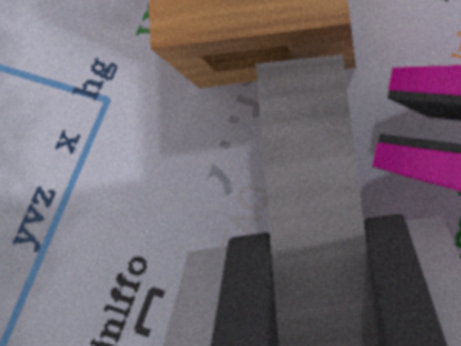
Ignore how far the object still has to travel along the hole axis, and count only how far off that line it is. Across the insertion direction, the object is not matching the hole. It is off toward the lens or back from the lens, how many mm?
Toward the lens, 4 mm.

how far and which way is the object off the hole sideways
10 mm right

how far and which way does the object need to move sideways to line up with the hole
10 mm left

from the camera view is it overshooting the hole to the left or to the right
to the right
